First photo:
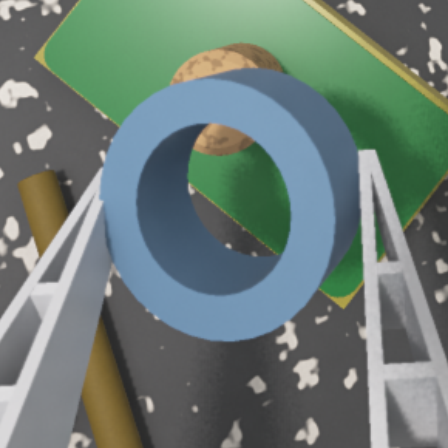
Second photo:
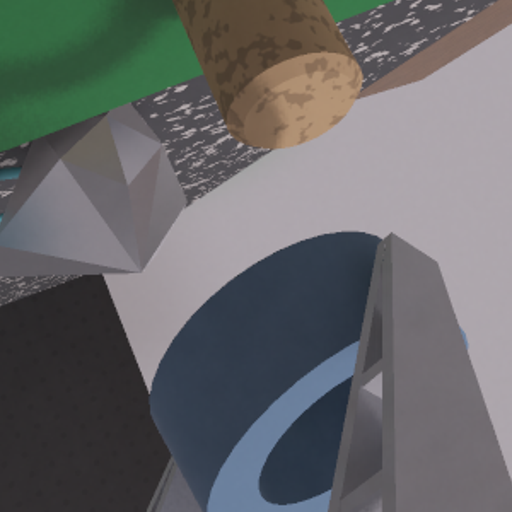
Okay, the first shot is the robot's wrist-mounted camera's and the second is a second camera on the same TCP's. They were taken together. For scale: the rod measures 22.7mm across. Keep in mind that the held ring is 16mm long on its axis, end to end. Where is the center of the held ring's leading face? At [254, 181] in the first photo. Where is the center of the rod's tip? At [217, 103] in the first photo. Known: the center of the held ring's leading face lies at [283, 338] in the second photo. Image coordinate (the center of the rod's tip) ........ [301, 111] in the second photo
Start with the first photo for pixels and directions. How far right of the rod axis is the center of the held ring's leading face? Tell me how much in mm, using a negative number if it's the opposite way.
+12.9
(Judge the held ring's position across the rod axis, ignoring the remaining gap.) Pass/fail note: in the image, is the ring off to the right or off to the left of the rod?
Off to the right
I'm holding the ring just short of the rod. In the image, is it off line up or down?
down
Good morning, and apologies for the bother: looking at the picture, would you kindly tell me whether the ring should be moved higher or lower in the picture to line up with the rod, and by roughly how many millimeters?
Higher, by 8.6 mm
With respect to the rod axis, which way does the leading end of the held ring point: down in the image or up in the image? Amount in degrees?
up, 1°
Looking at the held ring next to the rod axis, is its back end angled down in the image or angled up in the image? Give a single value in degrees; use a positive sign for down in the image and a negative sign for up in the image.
+1
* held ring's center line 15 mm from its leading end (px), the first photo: [214, 206]
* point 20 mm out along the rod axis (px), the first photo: [195, 118]
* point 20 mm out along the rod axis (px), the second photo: [352, 216]
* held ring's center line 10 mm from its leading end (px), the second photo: [322, 394]
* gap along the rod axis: 32.0 mm
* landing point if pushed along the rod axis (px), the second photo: [208, 153]
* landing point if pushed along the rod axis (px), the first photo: [277, 145]
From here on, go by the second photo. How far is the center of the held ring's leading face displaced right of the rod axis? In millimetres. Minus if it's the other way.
-15.5
